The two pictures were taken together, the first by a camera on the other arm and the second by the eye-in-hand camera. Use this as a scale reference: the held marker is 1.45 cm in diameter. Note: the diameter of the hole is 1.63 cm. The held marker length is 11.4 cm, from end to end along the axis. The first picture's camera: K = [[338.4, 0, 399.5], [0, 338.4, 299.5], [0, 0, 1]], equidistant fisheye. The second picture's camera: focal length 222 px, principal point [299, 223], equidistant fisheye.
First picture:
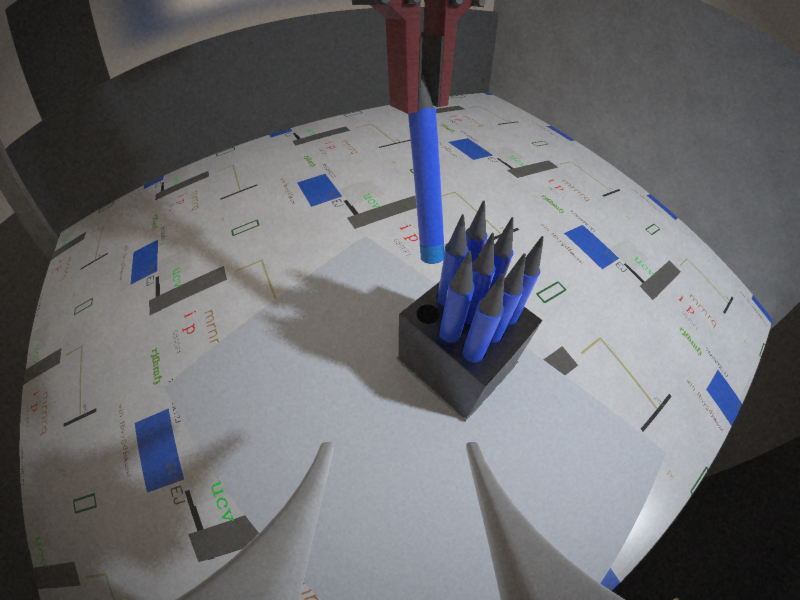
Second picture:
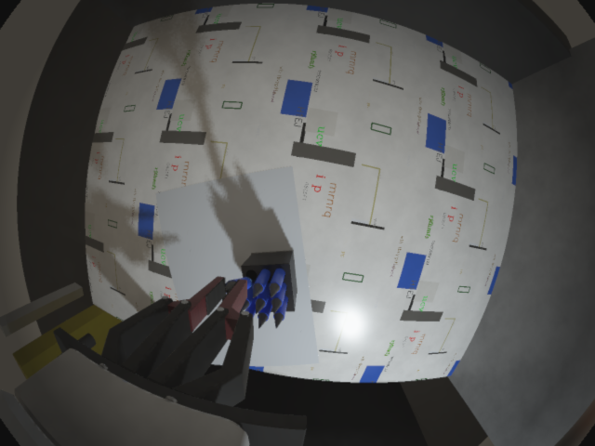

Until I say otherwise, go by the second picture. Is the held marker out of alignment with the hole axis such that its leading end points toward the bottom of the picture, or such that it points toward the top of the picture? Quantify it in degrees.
19° down

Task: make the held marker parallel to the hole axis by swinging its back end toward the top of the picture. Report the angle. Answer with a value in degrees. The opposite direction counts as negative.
-19

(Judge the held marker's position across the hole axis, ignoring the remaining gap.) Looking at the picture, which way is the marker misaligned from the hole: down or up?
Up

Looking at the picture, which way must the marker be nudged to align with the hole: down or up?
Down

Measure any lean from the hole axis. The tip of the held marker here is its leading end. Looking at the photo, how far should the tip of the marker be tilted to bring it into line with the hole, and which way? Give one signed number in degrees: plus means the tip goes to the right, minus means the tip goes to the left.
8°
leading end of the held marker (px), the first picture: [432, 259]
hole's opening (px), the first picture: [428, 313]
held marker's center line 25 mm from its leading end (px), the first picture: [430, 220]
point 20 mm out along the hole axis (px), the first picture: [430, 296]
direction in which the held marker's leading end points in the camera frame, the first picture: [0.10, 0.84, 0.54]
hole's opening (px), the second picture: [251, 275]
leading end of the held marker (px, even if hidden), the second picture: [246, 282]
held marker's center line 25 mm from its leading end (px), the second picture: [243, 284]
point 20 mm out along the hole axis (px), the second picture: [247, 280]
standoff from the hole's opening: 45 mm
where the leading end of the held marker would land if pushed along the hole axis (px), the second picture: [254, 270]
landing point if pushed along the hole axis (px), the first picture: [427, 304]
